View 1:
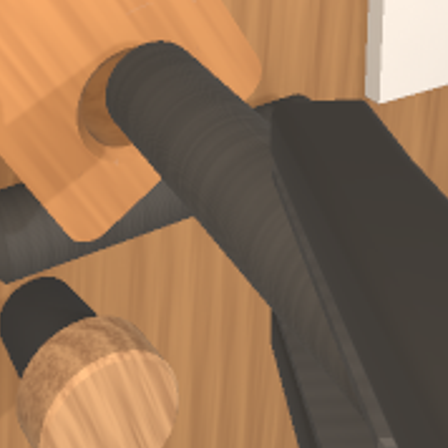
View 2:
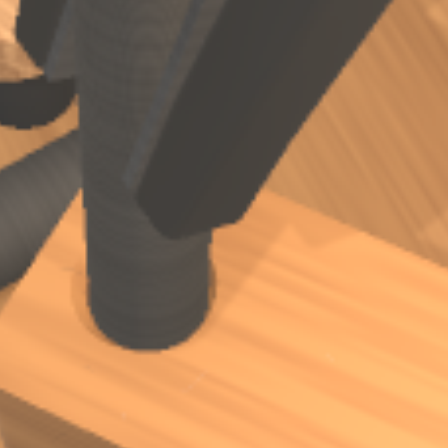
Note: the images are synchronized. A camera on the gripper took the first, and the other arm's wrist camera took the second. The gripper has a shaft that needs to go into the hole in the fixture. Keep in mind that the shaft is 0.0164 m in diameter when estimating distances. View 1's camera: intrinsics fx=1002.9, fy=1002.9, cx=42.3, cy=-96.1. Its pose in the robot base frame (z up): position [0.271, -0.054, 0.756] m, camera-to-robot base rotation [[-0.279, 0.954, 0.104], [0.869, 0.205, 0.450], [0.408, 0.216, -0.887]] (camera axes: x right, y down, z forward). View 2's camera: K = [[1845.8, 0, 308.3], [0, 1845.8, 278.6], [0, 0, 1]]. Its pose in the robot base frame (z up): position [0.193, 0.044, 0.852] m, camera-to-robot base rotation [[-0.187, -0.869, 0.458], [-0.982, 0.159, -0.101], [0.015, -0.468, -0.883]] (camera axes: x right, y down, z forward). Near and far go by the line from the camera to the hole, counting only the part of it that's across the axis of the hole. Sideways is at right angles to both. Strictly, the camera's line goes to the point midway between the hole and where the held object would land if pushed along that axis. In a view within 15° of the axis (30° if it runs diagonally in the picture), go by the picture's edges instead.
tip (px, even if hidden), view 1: [147, 82]
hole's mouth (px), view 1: [132, 105]
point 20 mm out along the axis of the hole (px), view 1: [198, 158]
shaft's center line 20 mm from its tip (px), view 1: [204, 141]
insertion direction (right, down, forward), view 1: [-0.41, -0.22, 0.89]
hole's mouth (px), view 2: [143, 285]
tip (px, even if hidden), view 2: [149, 308]
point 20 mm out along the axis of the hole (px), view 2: [134, 214]
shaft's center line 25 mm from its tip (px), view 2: [148, 204]
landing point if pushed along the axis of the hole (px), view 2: [150, 315]
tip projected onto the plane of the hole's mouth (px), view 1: [140, 77]
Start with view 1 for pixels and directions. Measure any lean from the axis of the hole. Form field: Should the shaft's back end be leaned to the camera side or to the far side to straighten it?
The back end should be leaned 1.9° to the far side.
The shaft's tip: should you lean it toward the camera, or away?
toward
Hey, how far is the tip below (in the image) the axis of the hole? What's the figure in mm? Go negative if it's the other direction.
-4.4
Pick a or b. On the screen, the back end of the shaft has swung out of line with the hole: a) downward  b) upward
a
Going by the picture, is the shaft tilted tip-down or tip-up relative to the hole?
tip-up
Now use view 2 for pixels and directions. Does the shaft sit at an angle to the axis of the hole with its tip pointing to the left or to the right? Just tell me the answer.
left
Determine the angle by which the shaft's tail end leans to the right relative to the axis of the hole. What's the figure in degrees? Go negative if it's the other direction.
+3.8
